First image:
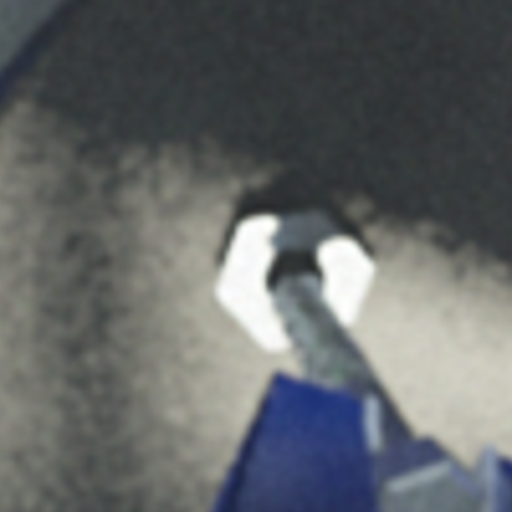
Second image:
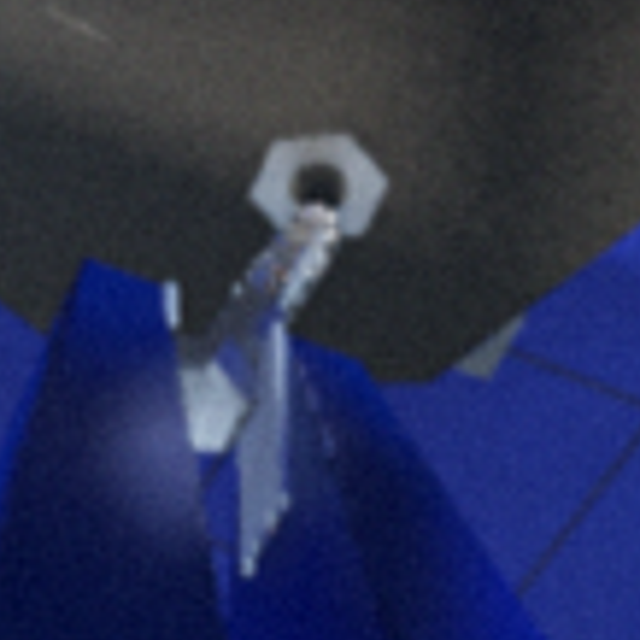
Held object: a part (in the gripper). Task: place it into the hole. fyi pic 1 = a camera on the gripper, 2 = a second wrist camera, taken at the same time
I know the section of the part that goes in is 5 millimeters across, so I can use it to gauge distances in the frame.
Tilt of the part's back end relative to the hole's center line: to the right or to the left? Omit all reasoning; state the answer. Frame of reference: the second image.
left
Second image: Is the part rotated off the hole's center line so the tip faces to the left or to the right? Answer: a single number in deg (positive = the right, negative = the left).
17
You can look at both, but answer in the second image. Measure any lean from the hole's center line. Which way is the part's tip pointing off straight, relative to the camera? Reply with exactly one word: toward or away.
away
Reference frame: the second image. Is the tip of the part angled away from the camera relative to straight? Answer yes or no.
yes
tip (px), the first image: (296, 301)
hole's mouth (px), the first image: (294, 280)
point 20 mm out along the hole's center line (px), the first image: (290, 377)
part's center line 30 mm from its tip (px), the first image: (420, 507)
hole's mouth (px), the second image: (318, 188)
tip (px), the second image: (315, 229)
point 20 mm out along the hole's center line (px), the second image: (317, 321)
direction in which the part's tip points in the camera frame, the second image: [0.33, -0.41, 0.85]
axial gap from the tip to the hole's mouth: 5.9 mm
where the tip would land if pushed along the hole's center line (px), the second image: (316, 192)
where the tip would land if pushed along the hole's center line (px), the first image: (297, 274)
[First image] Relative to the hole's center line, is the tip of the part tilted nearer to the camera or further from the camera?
nearer
